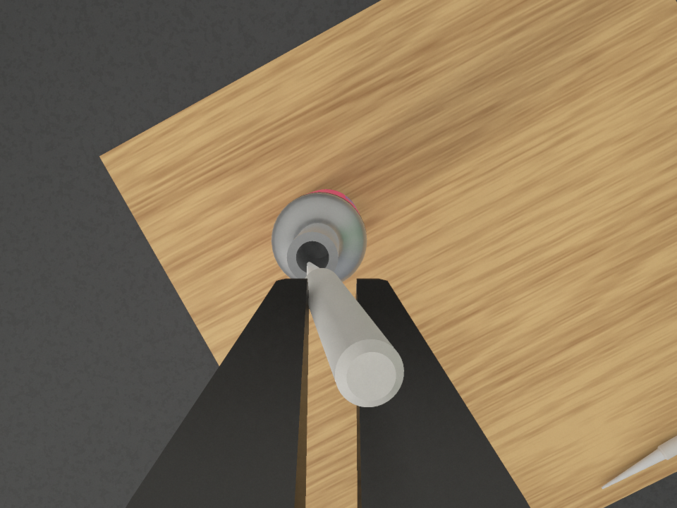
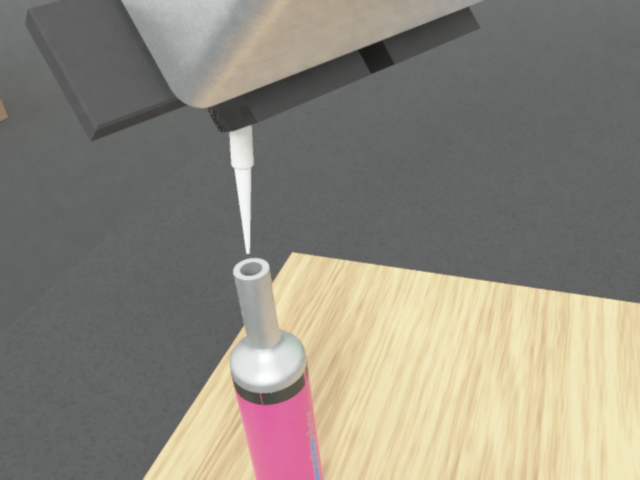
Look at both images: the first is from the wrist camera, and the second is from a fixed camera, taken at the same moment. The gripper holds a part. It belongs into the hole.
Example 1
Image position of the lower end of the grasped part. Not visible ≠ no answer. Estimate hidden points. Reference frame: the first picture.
x=309, y=264
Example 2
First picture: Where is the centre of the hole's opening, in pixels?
x=312, y=257
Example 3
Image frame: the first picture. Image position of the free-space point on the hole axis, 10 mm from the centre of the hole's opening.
x=310, y=262
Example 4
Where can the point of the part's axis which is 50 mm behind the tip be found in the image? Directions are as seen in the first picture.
x=332, y=305
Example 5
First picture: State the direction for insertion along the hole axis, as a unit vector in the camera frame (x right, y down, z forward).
[0.00, -0.12, 0.99]
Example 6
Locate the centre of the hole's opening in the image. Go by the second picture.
x=251, y=268
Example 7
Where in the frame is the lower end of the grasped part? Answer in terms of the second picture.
x=248, y=252
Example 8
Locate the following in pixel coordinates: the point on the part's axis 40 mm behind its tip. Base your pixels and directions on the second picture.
x=241, y=141
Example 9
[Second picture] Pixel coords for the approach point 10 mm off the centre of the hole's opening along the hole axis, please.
x=246, y=245
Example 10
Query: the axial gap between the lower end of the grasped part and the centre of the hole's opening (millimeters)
7.4 mm
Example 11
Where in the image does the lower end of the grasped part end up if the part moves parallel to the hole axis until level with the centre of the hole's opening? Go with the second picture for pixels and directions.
x=251, y=270
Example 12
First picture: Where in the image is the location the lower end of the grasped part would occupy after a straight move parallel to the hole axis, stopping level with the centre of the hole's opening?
x=310, y=260
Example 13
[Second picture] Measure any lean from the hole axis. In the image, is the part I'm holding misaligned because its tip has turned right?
No
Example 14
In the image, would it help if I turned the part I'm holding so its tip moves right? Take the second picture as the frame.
Yes
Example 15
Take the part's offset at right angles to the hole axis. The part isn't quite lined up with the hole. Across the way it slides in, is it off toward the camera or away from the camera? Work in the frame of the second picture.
toward
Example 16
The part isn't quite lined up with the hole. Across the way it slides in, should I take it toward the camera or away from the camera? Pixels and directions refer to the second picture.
away
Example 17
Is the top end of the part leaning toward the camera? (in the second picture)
No
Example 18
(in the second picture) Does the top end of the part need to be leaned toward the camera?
Yes
